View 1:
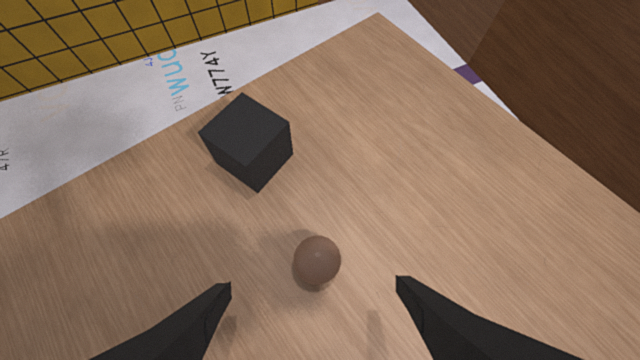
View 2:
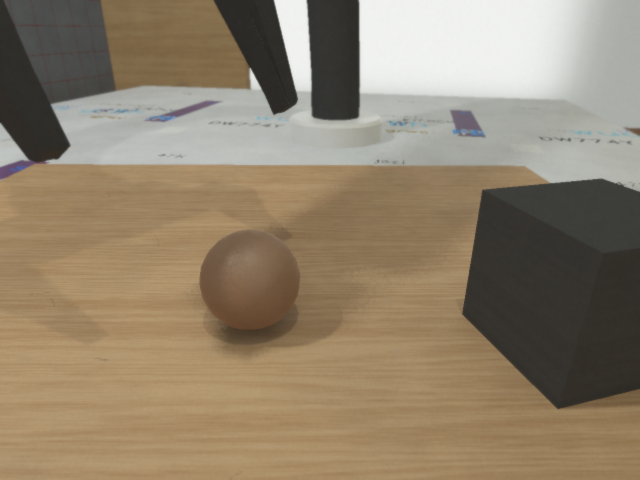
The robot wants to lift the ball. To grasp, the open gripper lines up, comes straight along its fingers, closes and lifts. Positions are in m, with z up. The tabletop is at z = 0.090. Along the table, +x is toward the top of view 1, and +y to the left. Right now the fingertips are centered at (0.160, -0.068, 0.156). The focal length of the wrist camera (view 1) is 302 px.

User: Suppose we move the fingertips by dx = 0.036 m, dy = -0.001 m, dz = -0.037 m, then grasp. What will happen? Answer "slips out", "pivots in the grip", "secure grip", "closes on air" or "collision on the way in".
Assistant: slips out

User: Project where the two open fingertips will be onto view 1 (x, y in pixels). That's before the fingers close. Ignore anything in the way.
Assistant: (252, 241) and (378, 236)

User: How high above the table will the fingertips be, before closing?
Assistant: 0.029 m
